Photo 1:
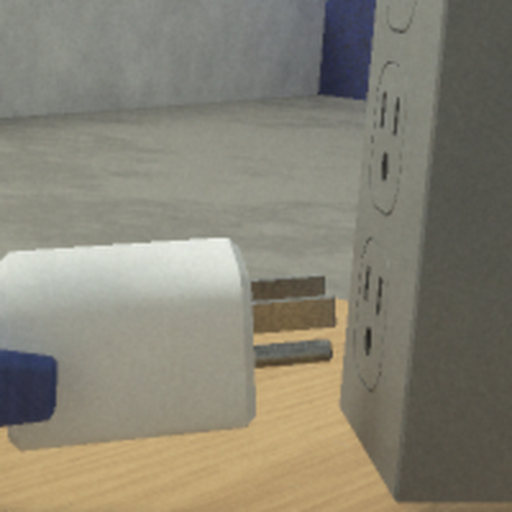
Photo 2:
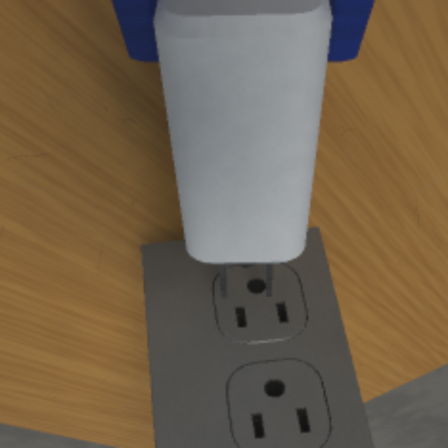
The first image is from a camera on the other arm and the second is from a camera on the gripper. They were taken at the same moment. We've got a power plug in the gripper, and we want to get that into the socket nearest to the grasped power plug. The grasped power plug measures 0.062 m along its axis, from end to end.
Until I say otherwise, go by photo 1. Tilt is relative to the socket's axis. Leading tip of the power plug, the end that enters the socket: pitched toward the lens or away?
Toward the lens
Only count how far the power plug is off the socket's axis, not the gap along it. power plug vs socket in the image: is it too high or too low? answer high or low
low
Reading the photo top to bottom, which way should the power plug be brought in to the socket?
Toward the top
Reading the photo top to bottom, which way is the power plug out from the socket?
Toward the bottom
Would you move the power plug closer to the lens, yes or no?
No
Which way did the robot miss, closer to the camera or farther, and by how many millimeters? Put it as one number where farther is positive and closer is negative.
-3 mm
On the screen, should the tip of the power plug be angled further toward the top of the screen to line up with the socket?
No
